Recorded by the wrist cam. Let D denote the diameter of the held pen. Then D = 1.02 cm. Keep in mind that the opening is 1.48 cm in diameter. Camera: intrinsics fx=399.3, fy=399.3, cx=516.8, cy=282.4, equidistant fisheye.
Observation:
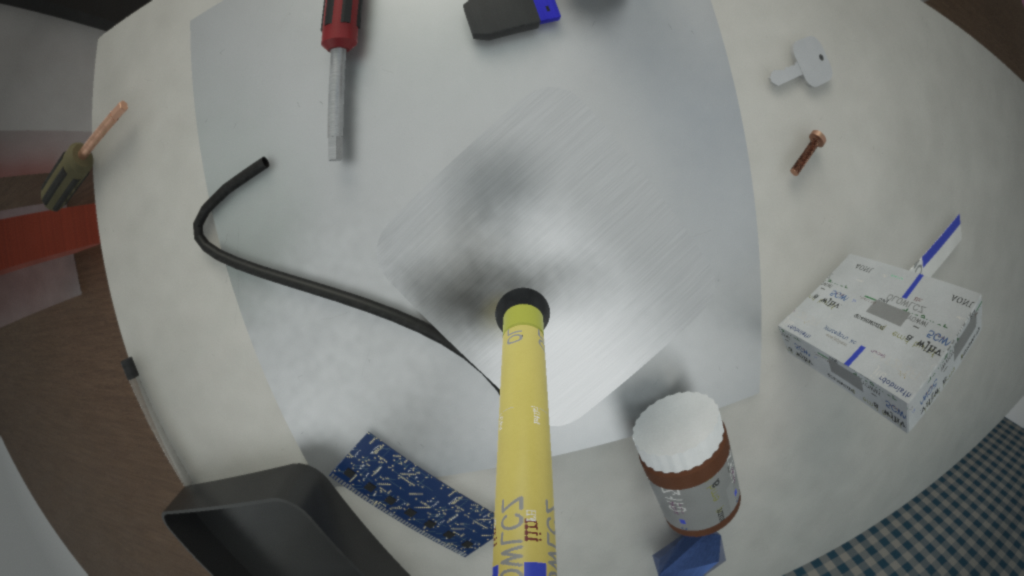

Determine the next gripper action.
Swing the held pen's back end 7° right and 20° toward the camera, pivoting on its leading end. Then push it straight in.
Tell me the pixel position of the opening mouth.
[522, 314]
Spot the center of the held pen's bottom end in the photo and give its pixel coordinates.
[523, 317]
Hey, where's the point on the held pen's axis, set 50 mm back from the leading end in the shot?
[524, 498]
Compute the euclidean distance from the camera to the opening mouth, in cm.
10.7 cm
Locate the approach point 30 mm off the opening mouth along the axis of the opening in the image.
[532, 361]
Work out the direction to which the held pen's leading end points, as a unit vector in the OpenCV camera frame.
[0.01, -0.57, 0.82]
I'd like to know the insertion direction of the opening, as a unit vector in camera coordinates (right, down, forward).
[-0.05, -0.24, 0.97]
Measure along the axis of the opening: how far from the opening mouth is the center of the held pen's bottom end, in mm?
2.7 mm
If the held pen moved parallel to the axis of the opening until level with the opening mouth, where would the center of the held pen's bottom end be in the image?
[522, 314]
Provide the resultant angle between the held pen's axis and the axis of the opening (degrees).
22°
